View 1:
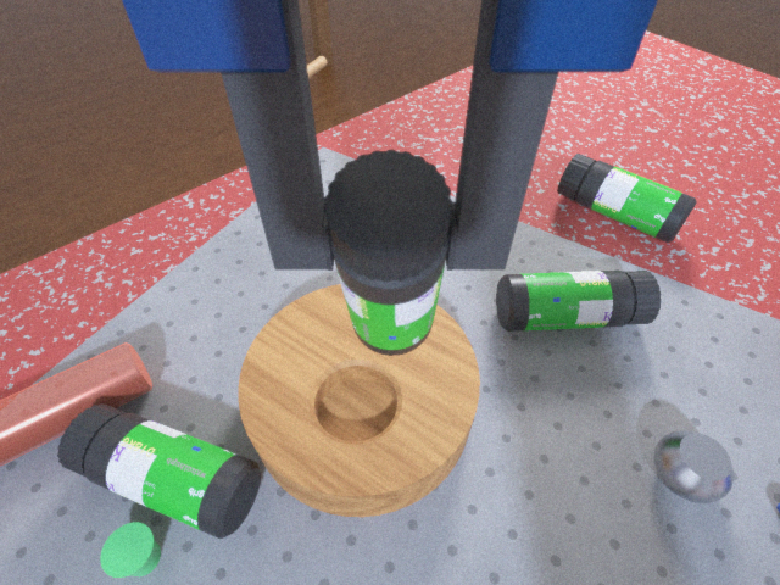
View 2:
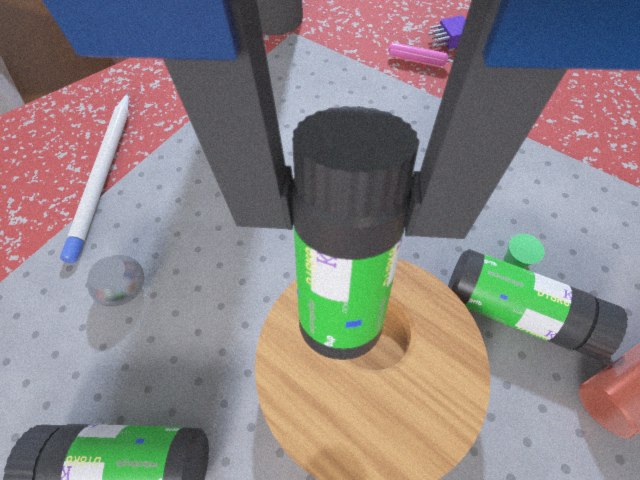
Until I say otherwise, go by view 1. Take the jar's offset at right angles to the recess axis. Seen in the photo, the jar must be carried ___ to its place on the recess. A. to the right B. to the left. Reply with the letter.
B
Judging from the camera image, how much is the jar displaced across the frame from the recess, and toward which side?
15.8 mm toward the right
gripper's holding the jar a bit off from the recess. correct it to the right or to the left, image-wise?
to the left
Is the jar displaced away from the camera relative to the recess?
Yes
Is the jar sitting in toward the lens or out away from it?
out
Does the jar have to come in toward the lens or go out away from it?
in
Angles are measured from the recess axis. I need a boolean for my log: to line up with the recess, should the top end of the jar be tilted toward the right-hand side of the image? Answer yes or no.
yes
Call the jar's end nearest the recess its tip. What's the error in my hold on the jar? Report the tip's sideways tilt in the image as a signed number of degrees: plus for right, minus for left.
2.1°
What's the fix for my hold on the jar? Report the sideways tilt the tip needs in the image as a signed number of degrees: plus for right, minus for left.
-2.1°
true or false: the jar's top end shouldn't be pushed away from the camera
false
